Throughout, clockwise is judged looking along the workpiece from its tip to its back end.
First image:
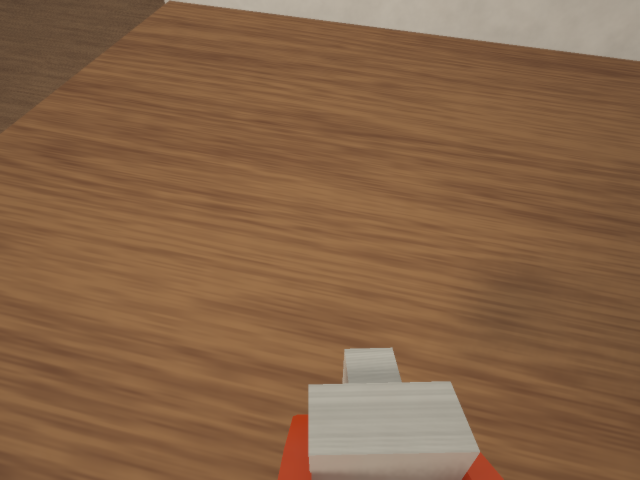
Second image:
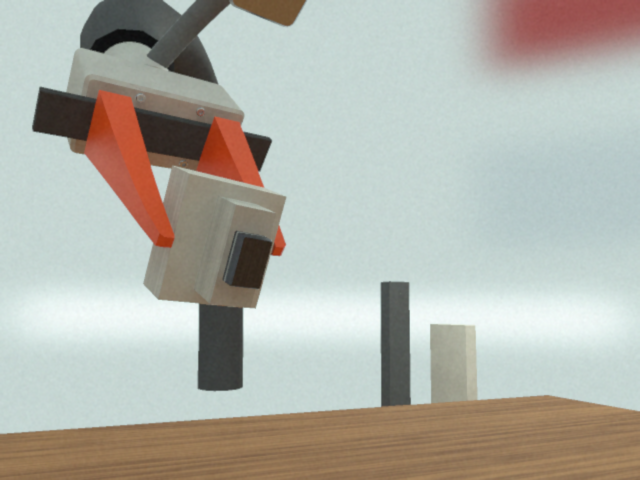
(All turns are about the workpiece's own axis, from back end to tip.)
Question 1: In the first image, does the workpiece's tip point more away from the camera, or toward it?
away
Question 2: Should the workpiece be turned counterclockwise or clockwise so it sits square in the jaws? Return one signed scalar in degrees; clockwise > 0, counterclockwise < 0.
-4.1
